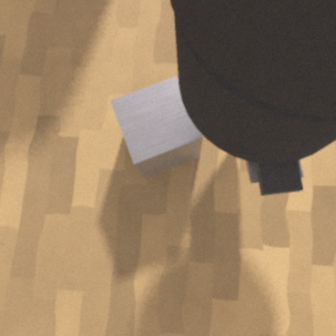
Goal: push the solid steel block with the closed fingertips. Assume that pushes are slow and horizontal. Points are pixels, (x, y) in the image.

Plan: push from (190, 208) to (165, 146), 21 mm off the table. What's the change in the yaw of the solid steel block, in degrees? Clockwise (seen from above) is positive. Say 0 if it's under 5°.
0

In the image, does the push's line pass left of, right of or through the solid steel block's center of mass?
Through it

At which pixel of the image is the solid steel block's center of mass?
(159, 131)

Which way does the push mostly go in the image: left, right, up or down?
up
